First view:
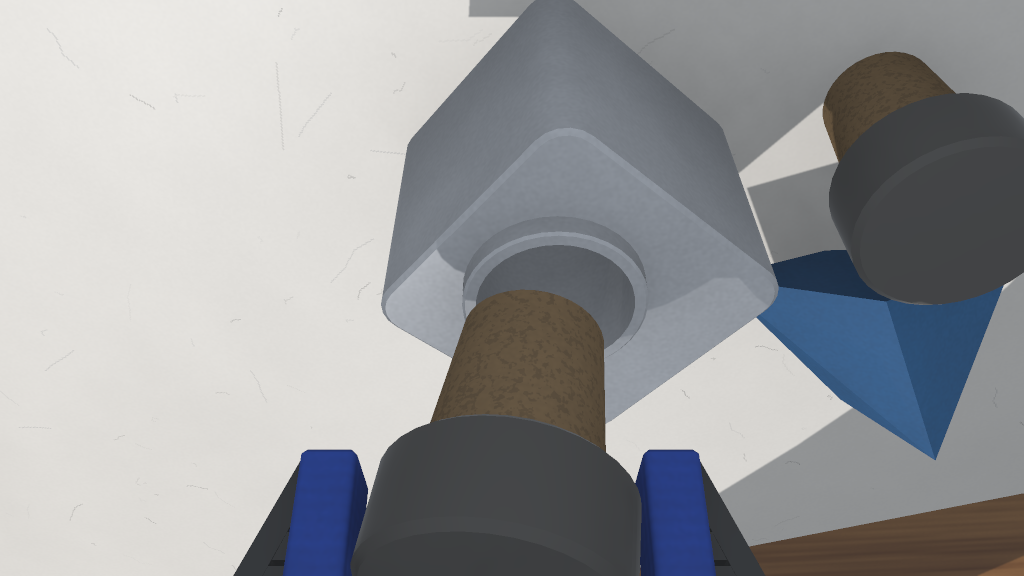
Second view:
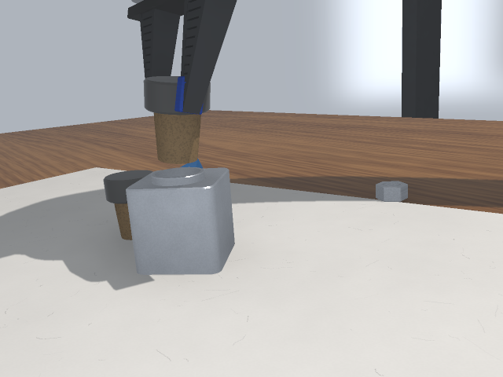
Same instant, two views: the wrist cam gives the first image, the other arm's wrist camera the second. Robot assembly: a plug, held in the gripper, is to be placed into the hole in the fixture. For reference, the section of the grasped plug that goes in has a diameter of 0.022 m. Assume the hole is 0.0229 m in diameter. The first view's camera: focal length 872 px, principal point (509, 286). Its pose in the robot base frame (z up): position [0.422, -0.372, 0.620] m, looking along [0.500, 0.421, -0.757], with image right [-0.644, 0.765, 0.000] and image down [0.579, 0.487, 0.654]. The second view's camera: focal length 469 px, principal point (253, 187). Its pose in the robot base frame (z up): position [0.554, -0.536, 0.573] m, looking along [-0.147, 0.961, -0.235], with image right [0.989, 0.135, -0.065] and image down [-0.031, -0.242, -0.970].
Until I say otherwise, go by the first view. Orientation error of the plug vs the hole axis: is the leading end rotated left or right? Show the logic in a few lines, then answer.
Leading end at (532, 341)
30 mm back along its center line: (501, 536)
If it were straight, that would be at (538, 531)
The difference has a component of 37.1 px left
At about 8.97 px/mm, that's 37.1 / 8.97 = 4.1 mm
Its back end leans asin(4.1 / 30) = 8° that way, so its leading end points right
Answer: Right

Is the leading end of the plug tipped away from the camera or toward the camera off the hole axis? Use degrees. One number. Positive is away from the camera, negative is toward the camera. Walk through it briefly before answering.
If it were straight, the plug would be seen about 44° from end-on
It's seen about 47° from end-on
Its back end leans 47 - 44 = 3° away from the camera, so its leading end points toward the camera
Answer: -3

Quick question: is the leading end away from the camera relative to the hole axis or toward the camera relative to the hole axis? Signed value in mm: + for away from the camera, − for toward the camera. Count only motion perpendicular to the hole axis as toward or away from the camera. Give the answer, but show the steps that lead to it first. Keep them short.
The first view: leading end at (532, 341), hole at (555, 307)
The second view: leading end at (177, 158), hole at (177, 172)
Let g be the gap along the axis, d the offset away from the first view's camera, and s the offset to the right in the first view
s ≈ -3.3 mm
In the first view it looks 4.4 mm out along the axis: 0.67 g + 0.74 d + 0.01 s = 4.4
In the second view it looks 6.7 mm out along the axis: 0.98 g + 0.08 d + 0.17 s = 6.7
Solving: g = 7.5 mm, d = -0.8 mm
Answer: -0.8

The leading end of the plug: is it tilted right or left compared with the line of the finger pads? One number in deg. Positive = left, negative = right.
-8
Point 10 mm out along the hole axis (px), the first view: (558, 357)
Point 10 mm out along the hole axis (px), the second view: (175, 152)
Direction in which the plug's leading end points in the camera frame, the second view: [-0.05, 0.95, 0.32]
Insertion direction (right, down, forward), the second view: [0.07, 0.97, 0.24]
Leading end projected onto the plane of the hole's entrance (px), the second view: (179, 173)
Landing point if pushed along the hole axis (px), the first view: (531, 304)
